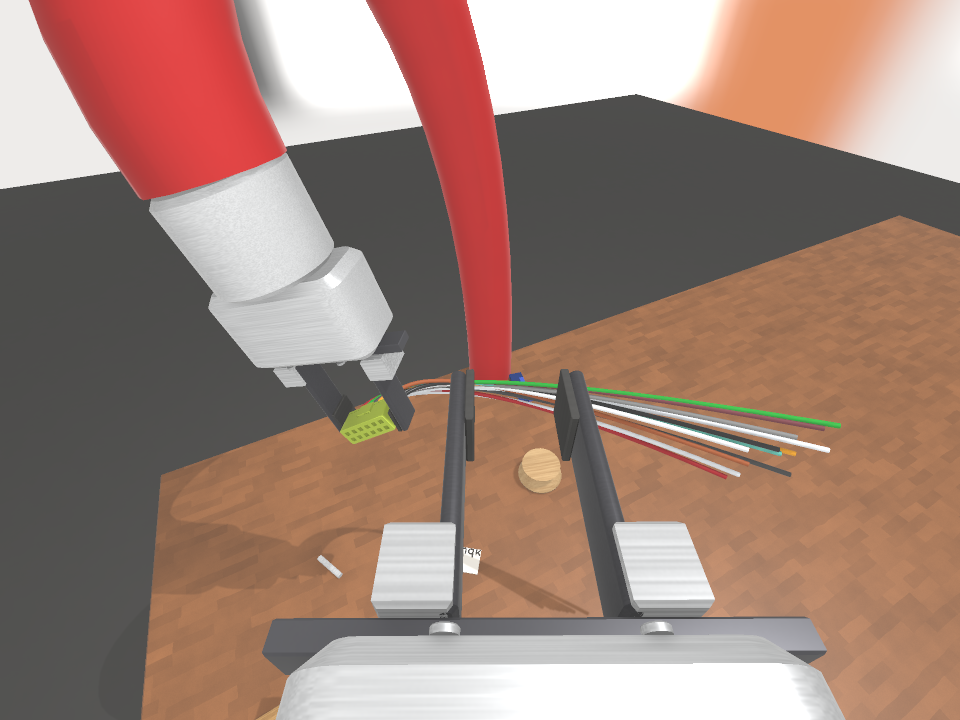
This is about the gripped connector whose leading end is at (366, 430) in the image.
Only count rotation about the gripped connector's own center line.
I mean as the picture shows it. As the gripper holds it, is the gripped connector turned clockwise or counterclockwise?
counterclockwise

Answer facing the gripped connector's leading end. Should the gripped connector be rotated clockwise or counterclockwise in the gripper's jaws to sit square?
clockwise
